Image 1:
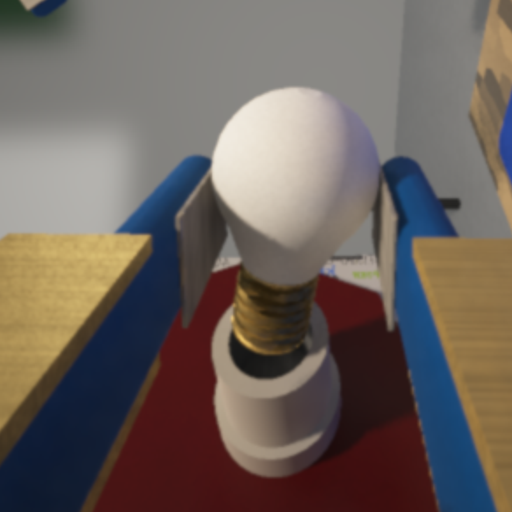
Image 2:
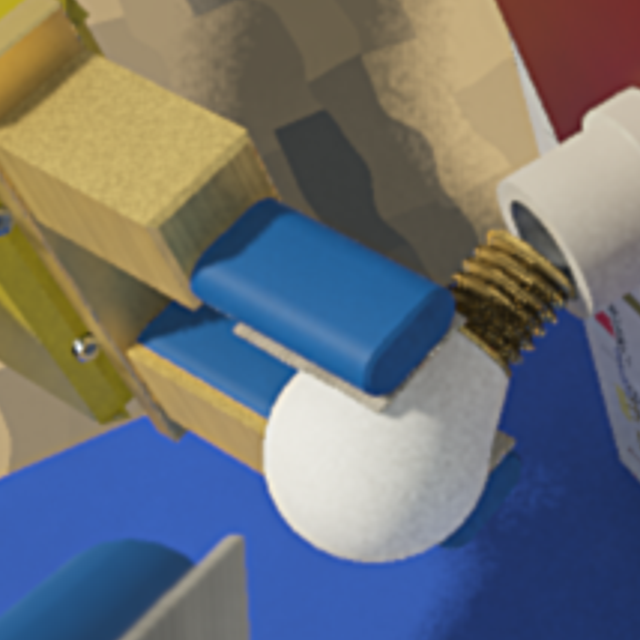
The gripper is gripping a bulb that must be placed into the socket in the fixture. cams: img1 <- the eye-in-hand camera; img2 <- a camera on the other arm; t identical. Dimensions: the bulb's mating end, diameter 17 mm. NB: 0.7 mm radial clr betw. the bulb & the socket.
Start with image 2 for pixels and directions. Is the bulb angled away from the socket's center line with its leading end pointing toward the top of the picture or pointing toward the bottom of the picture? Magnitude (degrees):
Up, 18 degrees

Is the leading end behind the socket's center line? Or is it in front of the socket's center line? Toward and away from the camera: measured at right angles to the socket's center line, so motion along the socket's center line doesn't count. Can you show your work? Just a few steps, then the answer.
Image 2: leading end at (534,262), socket at (544,250)
Image 1: leading end at (269,325), socket at (270,336)
Let g be the gap along the axis, d the offset away from image 2's camera, and s the offset downward in image 2
s ≈ 0.7 mm
In image 2 it looks 2.3 mm out along the axis: 0.97 g + 0.25 d = 2.3
In image 1 it looks 2.2 mm out along the axis: 0.58 g - 0.66 d + 0.48 s = 2.2
Solving: g = 2.5 mm, d = -0.6 mm
=> In front

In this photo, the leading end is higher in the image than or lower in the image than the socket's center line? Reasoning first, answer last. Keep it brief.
Leading end at (534,262), socket at (544,250)
Gap along the axis ≈ 2.5 mm
Pushed straight in, it lands at (547,253)
Its miss has a component of 4.5 px toward the bottom of the picture
Scale that way ≈ 6.47 px/mm
Offset = 4.5 / 6.47 = 0.7 mm
=> Lower
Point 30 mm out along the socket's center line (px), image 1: (255,234)
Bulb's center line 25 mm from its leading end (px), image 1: (287,223)
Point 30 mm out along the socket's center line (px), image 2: (378,355)
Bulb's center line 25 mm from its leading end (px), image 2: (430,388)
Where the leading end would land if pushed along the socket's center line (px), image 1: (270,332)

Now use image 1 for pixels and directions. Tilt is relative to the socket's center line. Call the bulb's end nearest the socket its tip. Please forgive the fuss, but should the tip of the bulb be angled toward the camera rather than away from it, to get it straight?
No

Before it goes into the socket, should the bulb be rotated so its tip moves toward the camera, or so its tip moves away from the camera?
It should be rotated so its tip moves away from the camera.
